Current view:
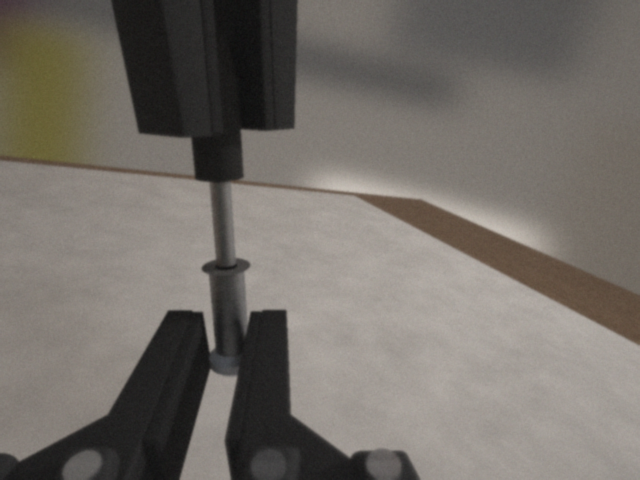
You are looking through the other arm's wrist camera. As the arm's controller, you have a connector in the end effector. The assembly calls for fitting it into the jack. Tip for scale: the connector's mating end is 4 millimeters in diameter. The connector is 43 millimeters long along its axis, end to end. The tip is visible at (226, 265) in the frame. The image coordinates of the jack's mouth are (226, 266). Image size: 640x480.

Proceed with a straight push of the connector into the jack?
Yes. It's lined up and straight, so slide it straight in.
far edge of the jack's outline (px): (225, 262)
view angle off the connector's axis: 69°
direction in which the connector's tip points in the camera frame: [0.00, 0.95, 0.31]
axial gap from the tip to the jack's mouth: 0.2 mm
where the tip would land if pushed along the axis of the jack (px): (226, 266)
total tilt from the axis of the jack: 0°
